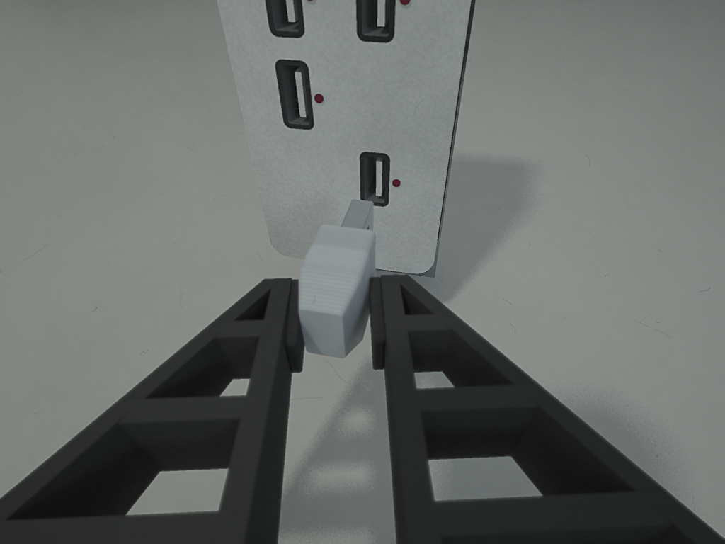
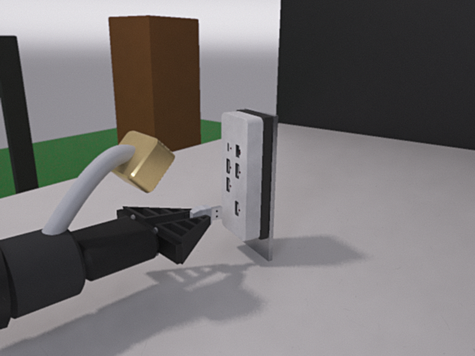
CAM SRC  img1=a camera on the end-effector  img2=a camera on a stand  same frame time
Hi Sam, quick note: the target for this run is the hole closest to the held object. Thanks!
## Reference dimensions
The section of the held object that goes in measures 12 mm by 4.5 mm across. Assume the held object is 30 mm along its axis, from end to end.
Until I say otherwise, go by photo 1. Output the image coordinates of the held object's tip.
[363, 223]
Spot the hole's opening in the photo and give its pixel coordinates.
[374, 180]
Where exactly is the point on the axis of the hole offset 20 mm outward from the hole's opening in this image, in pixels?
[357, 231]
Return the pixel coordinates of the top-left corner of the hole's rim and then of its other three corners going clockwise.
[364, 155], [385, 157], [384, 203], [364, 201]
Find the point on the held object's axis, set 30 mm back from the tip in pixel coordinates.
[323, 334]
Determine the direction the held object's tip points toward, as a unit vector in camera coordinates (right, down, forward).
[0.20, -0.68, 0.70]
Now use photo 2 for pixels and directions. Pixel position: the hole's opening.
[236, 208]
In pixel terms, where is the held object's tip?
[221, 211]
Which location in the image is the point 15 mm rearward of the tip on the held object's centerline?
[206, 214]
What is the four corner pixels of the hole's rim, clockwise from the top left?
[235, 201], [238, 203], [238, 215], [235, 213]
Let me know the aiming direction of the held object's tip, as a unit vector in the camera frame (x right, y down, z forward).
[0.87, -0.15, 0.47]
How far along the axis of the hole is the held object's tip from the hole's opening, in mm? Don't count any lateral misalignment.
17.2 mm
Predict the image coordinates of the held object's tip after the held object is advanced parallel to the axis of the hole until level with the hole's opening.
[237, 208]
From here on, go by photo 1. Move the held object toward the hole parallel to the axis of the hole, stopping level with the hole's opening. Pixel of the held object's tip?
[377, 180]
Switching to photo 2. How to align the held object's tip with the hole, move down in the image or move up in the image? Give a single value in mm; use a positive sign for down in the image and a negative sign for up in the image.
-0.2
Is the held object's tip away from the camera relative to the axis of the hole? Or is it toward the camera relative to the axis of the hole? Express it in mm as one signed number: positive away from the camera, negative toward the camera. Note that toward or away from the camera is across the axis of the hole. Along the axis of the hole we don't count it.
-0.7
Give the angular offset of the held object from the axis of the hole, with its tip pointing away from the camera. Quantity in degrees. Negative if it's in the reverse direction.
-1
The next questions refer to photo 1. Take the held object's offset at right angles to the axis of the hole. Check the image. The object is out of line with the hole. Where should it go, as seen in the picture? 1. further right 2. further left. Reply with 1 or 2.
2
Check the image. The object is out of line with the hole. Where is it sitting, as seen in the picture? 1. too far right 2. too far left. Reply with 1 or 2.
1
